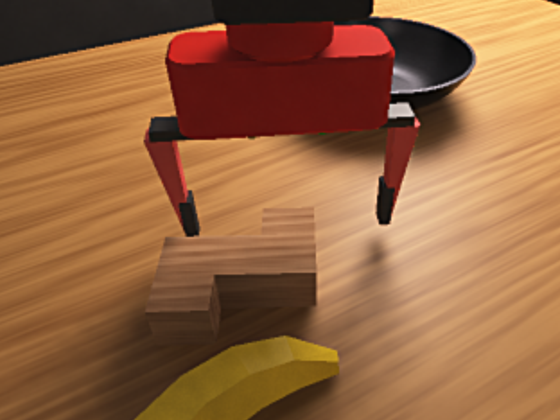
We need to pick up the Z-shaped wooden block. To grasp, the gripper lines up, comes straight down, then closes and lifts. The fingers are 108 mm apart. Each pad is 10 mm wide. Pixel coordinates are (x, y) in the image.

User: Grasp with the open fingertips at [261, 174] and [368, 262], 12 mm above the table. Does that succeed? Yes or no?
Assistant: No
